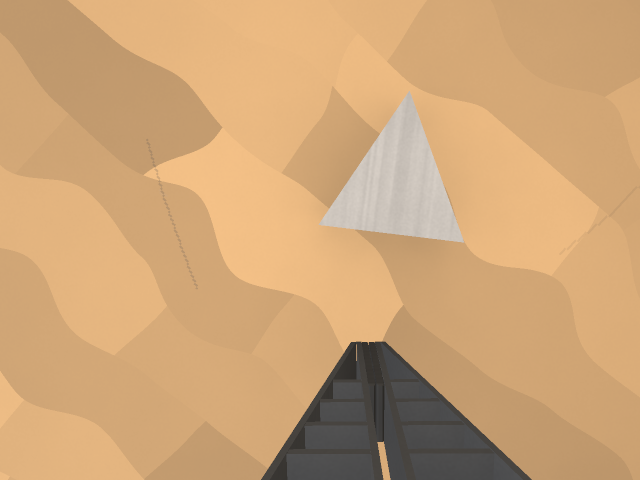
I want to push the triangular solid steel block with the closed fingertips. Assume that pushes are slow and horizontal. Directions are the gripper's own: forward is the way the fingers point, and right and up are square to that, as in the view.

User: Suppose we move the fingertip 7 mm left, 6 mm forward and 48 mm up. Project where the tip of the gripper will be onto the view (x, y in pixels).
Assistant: (342, 204)

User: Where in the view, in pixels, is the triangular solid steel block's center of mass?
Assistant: (392, 188)

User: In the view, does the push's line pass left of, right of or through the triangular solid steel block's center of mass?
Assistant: Left of it

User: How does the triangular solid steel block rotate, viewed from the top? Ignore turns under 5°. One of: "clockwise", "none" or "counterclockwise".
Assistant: clockwise
